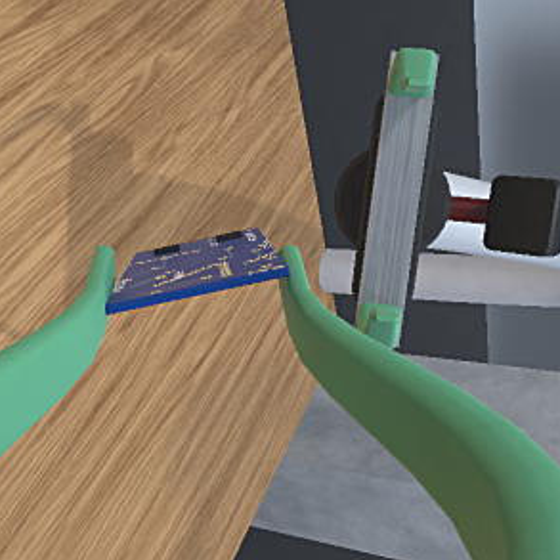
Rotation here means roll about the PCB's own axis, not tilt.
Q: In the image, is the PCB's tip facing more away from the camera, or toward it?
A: Away
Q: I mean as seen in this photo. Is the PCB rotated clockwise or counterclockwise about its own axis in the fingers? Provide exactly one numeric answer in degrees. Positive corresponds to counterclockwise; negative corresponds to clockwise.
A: +12
